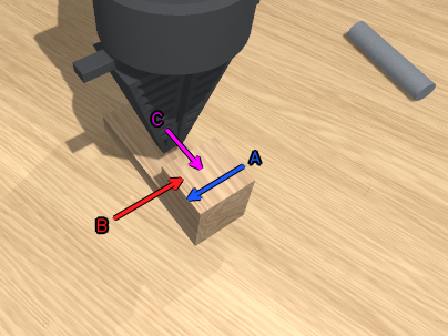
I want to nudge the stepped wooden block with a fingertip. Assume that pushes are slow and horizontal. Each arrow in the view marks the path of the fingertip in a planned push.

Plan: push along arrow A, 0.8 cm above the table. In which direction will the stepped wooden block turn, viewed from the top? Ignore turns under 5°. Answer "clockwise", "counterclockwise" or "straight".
clockwise
